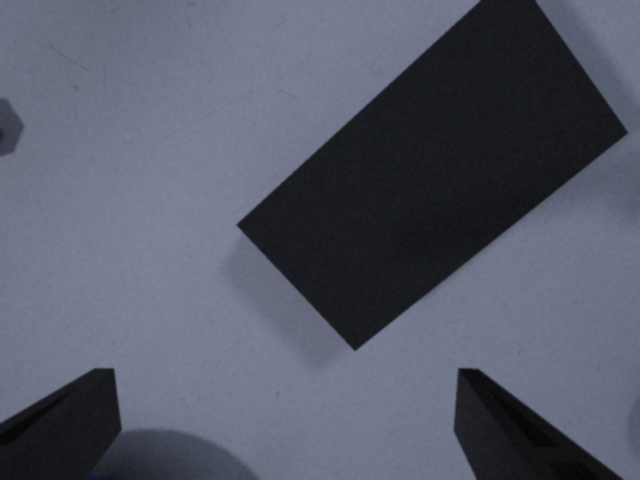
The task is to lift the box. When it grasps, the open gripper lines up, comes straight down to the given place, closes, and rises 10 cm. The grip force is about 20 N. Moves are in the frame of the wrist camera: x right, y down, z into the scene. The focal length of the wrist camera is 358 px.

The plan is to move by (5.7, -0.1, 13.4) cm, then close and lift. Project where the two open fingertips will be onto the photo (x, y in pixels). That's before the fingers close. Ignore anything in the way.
(328, 302) and (465, 302)

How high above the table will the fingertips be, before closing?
1.7 cm

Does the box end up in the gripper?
No.
